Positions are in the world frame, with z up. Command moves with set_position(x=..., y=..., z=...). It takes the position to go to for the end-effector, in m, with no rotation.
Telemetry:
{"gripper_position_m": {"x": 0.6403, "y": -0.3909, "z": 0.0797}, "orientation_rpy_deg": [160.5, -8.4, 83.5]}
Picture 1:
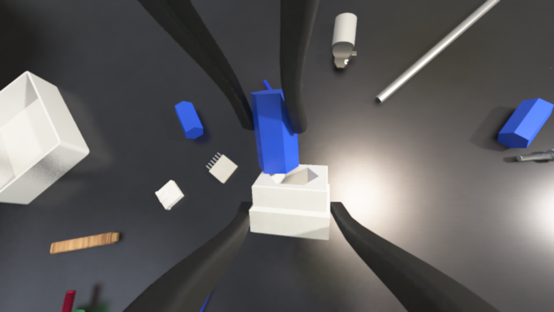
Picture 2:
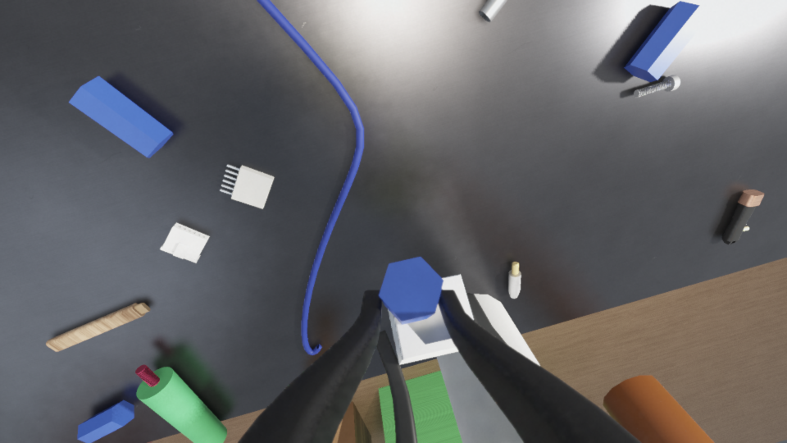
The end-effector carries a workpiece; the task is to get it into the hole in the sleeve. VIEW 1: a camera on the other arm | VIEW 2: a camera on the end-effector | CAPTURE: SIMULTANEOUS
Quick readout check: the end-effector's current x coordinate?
0.6403 m

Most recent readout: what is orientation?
[160.5, -8.4, 83.5]

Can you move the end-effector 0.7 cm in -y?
set_position(x=0.6403, y=-0.3979, z=0.0797)
